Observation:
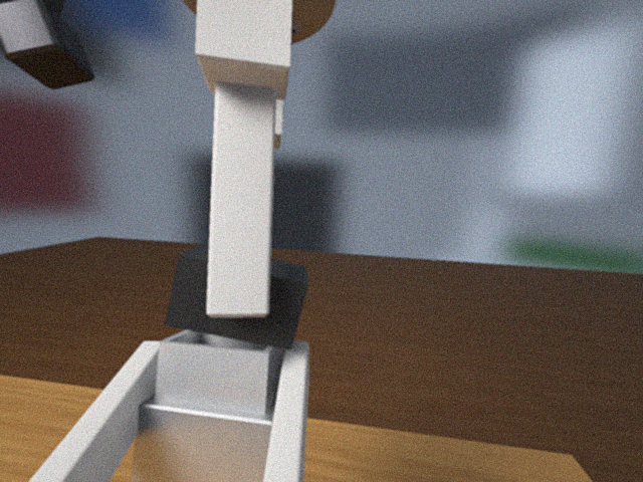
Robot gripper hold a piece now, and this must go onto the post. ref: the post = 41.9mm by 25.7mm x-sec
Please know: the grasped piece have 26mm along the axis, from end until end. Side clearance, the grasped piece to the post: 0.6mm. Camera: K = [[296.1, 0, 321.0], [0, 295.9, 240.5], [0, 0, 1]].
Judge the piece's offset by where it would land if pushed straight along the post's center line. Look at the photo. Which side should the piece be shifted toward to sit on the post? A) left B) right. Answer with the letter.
A
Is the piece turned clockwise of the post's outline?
No.
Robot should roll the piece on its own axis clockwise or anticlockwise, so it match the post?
clockwise
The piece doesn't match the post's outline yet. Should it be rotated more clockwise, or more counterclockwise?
It should be rotated more clockwise.
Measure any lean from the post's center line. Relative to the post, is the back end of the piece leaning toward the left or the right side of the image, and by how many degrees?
Toward the right side, 8.6 degrees
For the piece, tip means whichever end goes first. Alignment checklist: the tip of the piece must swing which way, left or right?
right
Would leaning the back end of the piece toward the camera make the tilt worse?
Yes
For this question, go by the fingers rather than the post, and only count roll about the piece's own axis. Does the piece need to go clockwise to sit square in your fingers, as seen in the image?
No
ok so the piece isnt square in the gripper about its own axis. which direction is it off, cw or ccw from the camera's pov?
cw
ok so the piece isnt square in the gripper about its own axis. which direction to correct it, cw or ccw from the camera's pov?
ccw
